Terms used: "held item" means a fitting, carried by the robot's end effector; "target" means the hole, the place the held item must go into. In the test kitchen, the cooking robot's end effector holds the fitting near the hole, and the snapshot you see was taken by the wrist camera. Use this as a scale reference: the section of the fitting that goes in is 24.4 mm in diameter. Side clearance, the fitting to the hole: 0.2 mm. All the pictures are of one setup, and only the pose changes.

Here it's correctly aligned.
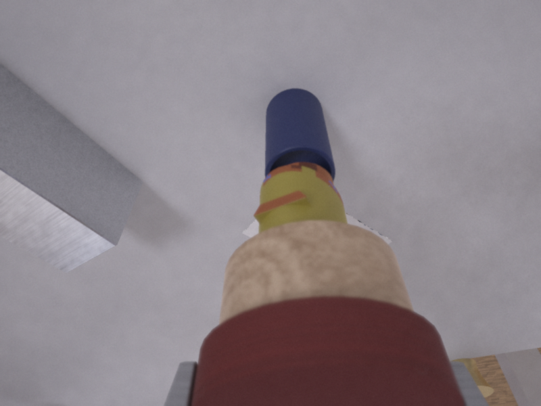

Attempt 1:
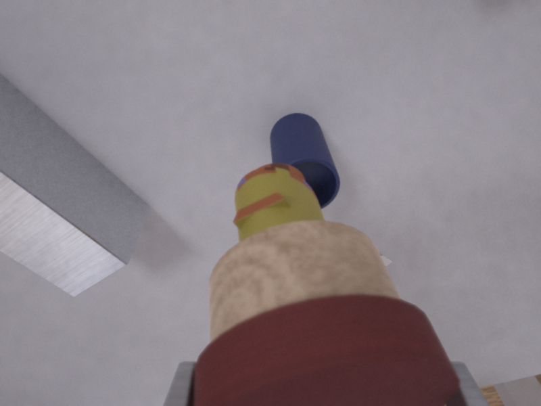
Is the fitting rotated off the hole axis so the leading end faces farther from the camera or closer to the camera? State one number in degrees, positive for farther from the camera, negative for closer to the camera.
-8
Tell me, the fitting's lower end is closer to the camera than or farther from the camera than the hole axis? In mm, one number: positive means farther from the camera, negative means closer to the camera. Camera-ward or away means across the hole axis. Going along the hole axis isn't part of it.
-10
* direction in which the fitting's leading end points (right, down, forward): [-0.14, -0.68, 0.72]

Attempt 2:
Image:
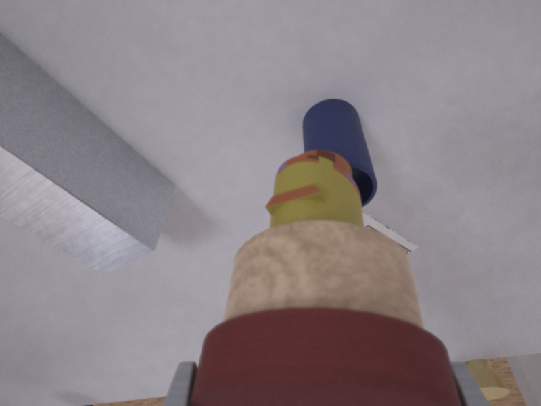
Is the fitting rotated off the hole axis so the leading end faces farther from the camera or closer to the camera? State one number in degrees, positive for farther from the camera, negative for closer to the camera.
-3
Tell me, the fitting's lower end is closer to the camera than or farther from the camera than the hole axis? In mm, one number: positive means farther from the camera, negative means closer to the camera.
-14
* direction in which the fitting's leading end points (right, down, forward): [0.08, -0.74, 0.66]
